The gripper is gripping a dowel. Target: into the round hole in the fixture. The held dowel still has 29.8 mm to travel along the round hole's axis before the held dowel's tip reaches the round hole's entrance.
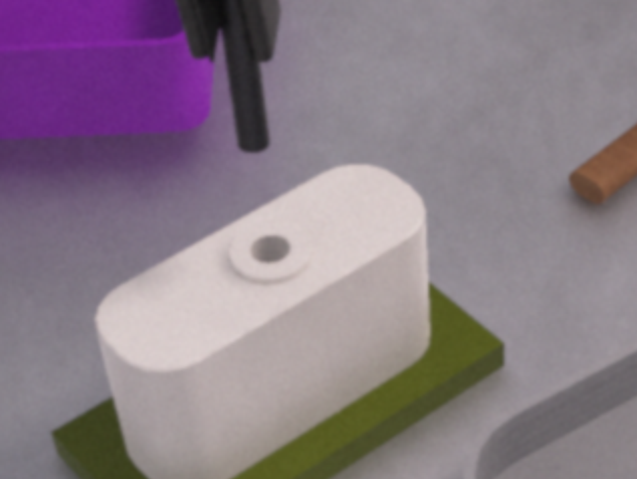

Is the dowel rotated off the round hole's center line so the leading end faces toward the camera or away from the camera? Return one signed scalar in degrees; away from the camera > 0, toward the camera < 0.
0.0
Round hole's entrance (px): [269, 248]
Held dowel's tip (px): [253, 142]
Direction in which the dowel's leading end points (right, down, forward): [0.01, 0.64, 0.77]
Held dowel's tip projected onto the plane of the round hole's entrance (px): [268, 247]
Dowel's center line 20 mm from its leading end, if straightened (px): [242, 64]
